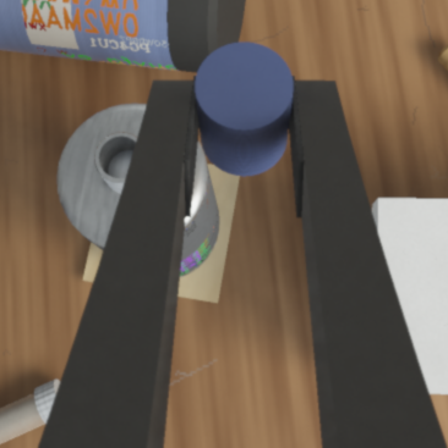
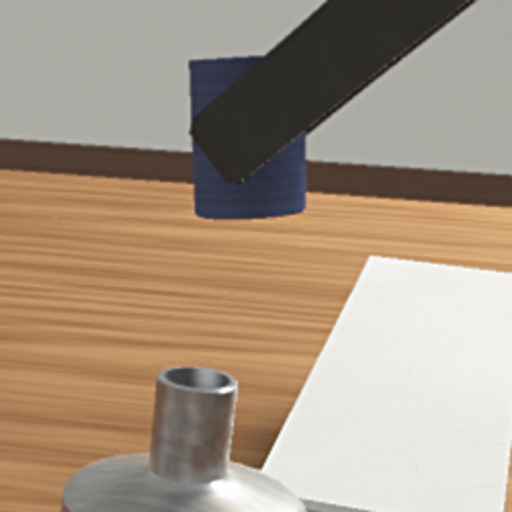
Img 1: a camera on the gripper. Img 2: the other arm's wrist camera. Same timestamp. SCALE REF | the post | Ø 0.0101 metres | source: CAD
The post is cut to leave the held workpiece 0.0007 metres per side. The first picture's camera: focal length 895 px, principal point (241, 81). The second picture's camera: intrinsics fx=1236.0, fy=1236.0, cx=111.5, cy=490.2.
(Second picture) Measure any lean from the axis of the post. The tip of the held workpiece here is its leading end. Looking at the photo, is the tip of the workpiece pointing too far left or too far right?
It's pointing too far right.
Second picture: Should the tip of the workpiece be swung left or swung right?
It should be swung left.
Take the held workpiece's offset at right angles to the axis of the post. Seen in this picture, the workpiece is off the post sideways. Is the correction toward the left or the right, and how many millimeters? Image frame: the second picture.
Toward the left, 4 mm
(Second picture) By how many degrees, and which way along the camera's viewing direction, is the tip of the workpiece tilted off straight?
2° toward the camera
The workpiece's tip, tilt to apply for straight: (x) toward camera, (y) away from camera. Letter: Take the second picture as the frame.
y
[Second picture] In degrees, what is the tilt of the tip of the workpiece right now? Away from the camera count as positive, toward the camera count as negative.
-2°
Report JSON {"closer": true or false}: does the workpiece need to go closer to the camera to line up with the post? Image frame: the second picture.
{"closer": true}
